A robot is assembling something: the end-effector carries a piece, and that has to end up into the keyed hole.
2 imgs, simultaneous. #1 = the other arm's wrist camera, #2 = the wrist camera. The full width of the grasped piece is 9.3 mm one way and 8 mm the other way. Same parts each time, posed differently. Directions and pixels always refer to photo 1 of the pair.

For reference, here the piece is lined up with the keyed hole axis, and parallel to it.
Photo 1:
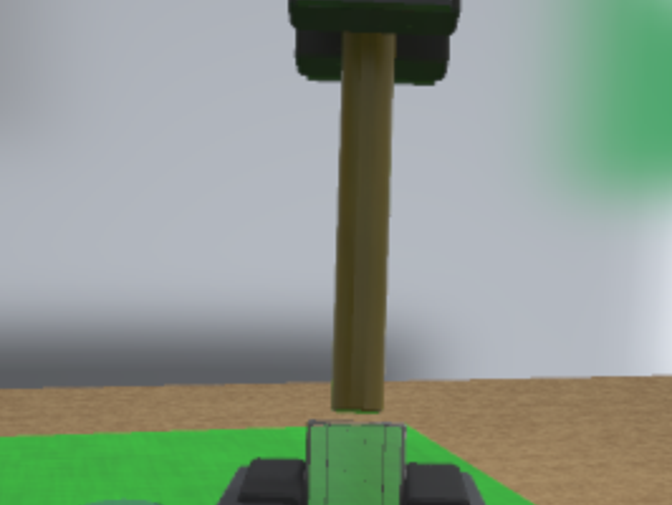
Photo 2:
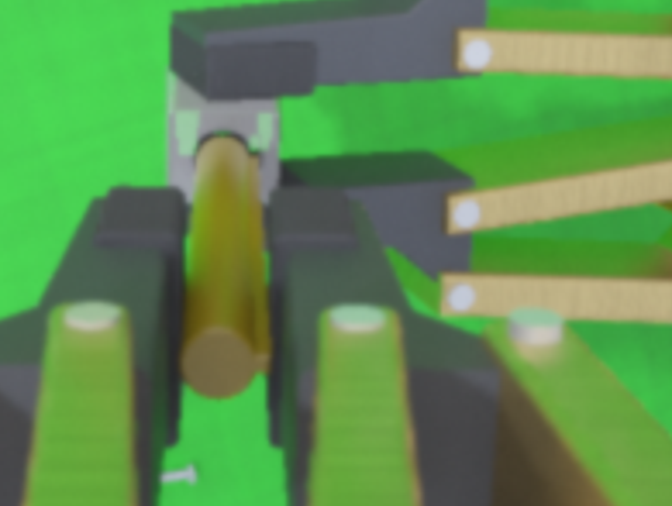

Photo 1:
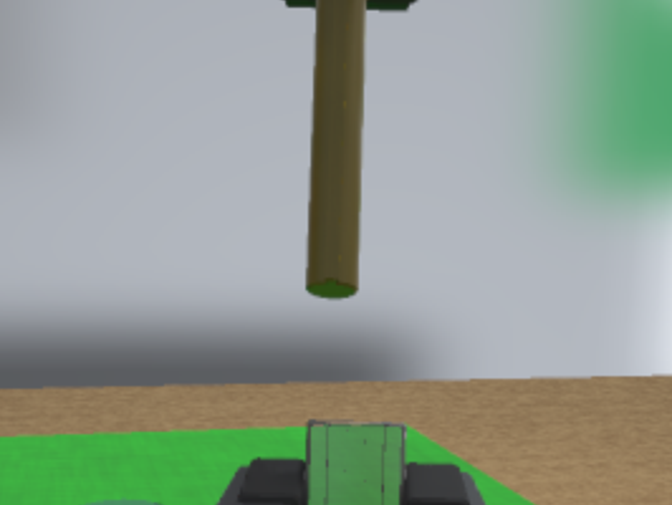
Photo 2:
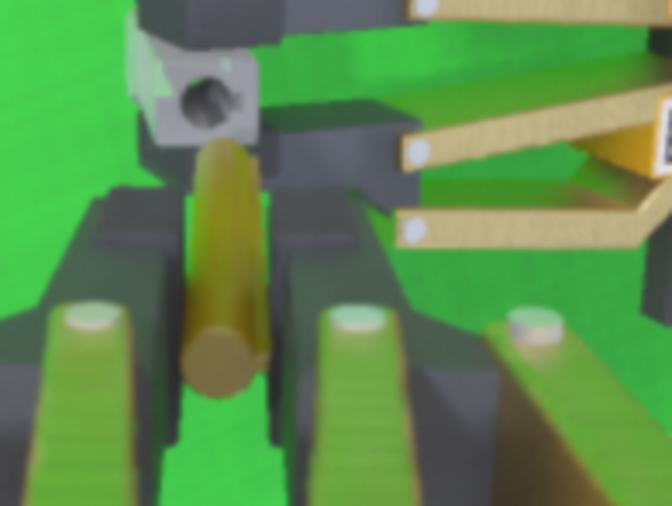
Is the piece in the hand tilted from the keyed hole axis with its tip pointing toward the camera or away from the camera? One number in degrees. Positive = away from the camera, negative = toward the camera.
-8

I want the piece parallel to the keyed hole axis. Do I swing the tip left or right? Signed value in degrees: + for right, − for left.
0

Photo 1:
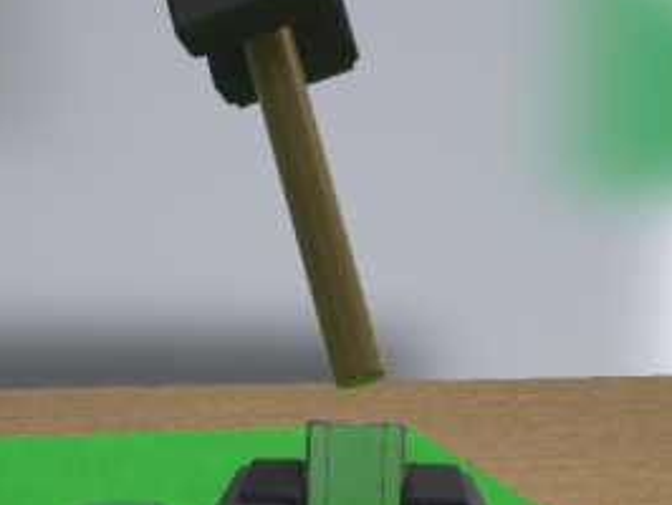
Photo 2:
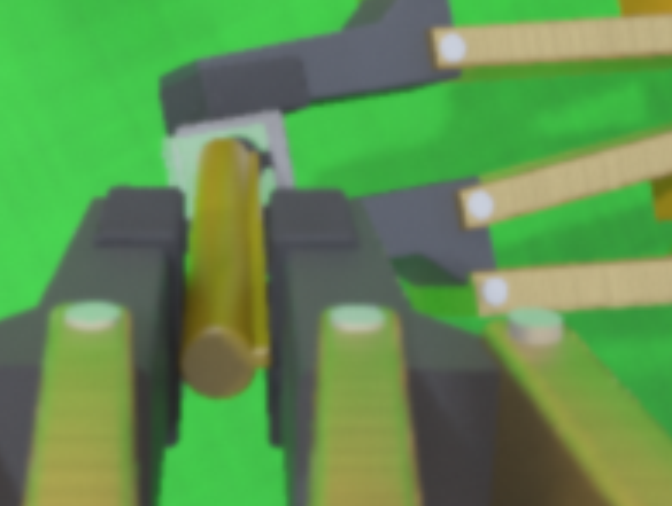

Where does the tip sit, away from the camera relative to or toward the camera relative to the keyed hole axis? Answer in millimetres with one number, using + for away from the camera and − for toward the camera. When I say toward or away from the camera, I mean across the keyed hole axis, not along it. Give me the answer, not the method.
2

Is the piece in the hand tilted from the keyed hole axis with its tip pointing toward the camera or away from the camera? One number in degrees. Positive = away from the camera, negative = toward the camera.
-7

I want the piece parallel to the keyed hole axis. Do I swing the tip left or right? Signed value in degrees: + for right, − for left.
-17

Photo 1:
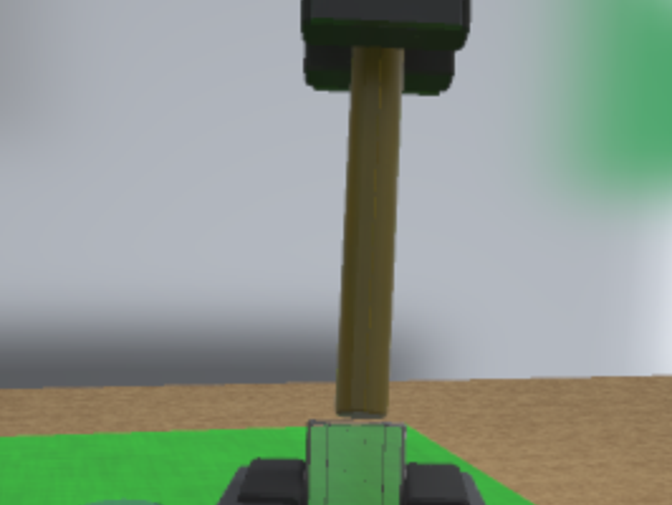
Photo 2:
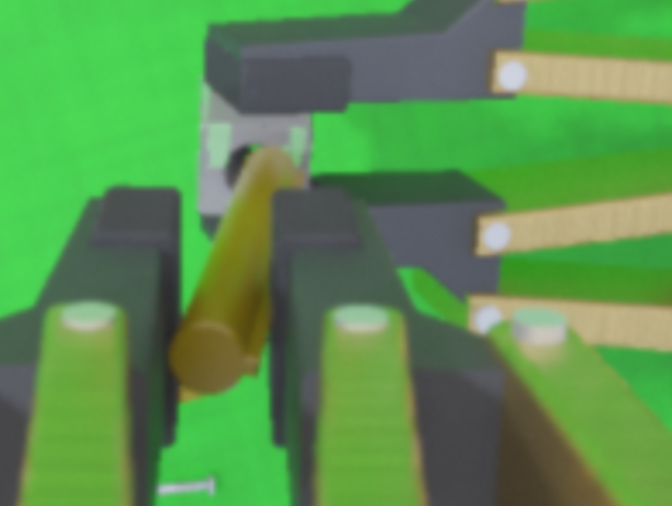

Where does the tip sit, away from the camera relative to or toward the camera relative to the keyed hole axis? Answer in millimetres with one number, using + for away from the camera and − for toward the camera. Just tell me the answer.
-2

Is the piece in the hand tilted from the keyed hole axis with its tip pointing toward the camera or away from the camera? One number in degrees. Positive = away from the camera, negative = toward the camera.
-5

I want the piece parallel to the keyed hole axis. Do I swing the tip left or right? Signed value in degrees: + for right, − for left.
1
